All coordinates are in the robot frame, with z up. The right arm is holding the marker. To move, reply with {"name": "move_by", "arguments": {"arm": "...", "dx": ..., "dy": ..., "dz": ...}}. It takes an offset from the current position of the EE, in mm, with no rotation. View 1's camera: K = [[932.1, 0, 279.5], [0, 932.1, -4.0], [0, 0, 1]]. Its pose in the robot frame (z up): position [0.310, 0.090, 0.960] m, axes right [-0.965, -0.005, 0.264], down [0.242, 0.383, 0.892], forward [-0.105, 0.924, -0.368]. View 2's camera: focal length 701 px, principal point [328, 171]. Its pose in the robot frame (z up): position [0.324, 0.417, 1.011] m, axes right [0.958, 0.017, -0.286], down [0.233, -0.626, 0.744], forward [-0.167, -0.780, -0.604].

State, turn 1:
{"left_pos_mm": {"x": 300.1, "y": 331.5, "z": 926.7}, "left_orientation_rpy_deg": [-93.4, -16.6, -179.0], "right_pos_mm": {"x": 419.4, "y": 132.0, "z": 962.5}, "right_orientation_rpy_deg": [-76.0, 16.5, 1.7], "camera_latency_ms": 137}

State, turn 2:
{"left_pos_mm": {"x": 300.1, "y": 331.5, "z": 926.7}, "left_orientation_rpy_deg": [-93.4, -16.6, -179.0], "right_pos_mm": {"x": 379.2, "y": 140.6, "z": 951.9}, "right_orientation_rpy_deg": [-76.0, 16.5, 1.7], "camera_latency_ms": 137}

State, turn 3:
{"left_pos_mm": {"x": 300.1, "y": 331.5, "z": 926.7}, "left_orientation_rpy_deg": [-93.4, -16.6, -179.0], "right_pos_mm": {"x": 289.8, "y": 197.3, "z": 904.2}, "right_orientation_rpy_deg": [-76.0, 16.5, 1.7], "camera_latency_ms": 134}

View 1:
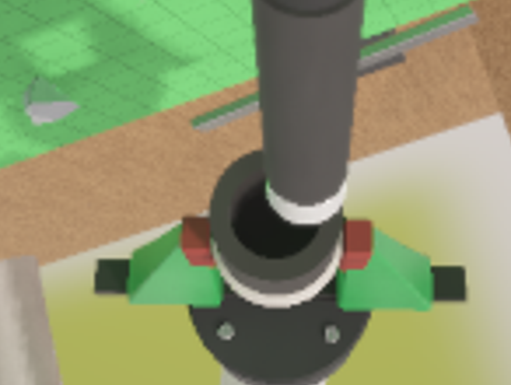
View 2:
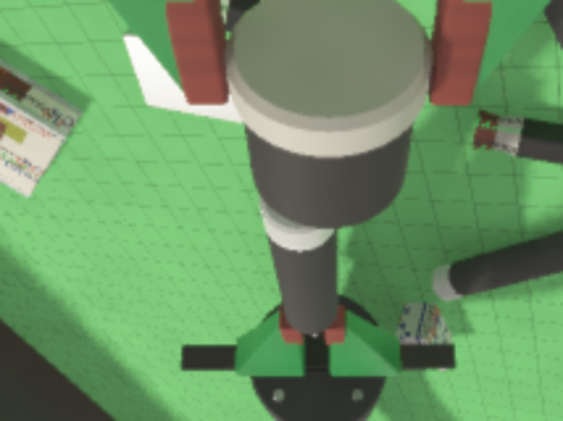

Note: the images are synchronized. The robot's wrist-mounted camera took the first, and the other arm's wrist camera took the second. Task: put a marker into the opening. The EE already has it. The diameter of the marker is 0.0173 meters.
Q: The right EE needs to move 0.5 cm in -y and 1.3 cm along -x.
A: {"name": "move_by", "arguments": {"arm": "right", "dx": -13.0, "dy": -5.0, "dz": 0.0}}

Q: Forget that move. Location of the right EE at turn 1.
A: {"x": 419.4, "y": 132.0, "z": 962.5}

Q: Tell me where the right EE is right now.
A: {"x": 289.8, "y": 197.3, "z": 904.2}
